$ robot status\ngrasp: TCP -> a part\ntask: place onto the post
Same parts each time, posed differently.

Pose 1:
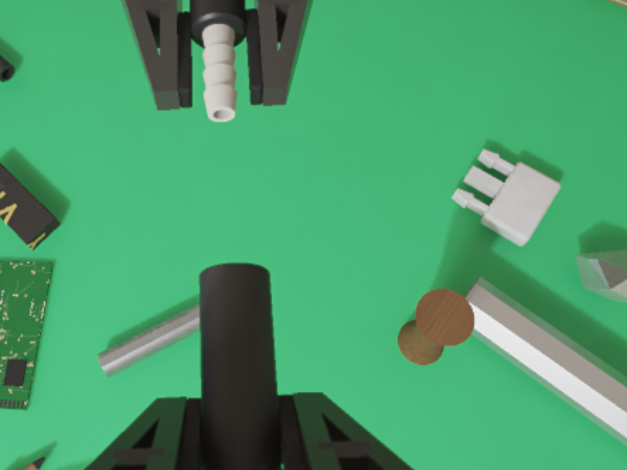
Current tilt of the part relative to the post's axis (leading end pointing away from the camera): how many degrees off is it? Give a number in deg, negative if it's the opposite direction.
-2
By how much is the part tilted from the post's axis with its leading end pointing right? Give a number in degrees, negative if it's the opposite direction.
0

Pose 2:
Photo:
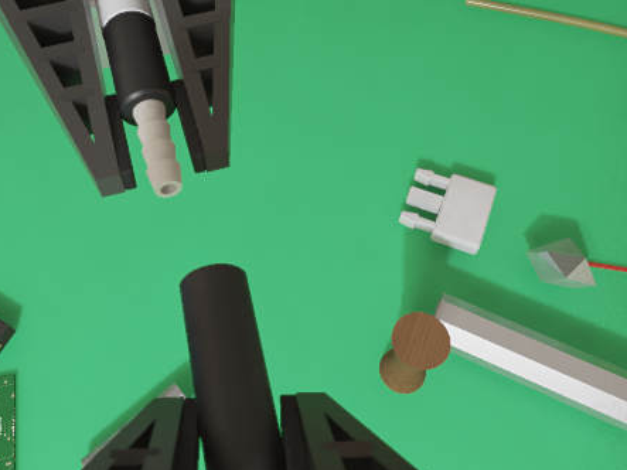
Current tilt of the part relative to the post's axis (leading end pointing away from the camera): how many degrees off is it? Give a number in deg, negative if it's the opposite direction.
4
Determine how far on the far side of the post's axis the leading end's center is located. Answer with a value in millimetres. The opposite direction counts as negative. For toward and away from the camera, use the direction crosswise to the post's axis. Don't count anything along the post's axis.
2
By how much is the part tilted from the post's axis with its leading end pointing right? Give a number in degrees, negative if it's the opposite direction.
4

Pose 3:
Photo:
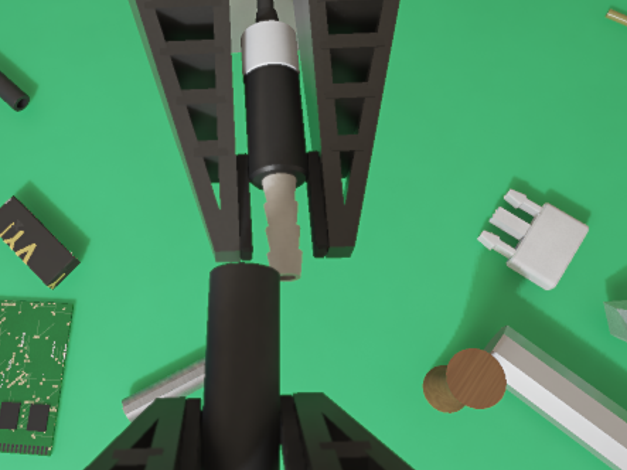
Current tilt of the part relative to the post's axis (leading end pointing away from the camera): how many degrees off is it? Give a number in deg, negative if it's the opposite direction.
1
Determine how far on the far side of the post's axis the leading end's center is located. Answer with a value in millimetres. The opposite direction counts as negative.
-10
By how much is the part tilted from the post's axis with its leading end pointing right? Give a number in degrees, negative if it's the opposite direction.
4

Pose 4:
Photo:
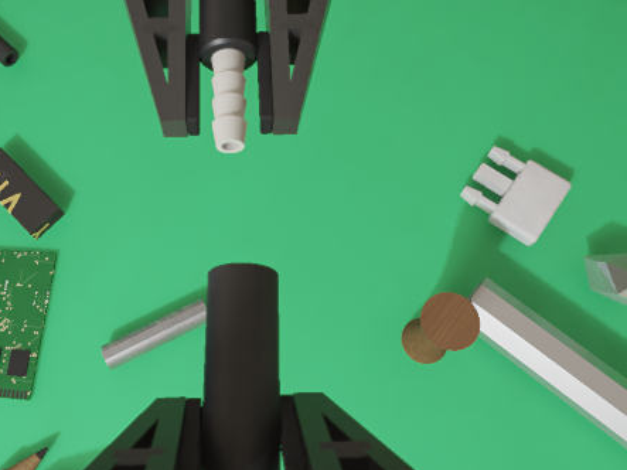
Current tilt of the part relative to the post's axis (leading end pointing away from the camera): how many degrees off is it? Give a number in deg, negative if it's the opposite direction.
0
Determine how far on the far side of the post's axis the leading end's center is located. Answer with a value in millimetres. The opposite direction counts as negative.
-1
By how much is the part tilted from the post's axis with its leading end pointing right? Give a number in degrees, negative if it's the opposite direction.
2

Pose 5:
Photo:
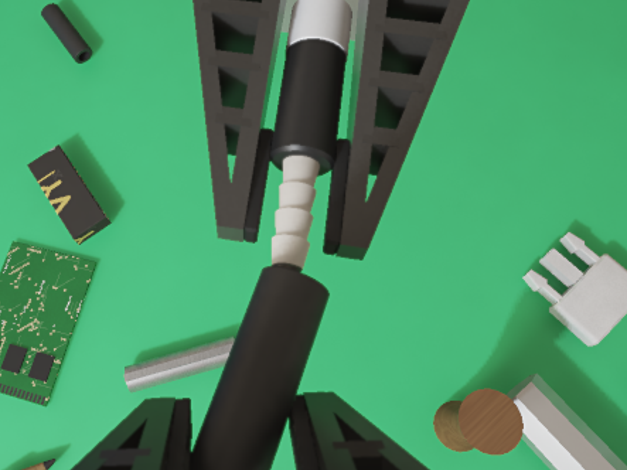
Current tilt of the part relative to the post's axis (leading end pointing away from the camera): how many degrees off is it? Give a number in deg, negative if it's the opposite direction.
0
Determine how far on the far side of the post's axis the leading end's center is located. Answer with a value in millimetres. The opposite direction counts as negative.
0
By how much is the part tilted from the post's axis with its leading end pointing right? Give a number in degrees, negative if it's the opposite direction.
12
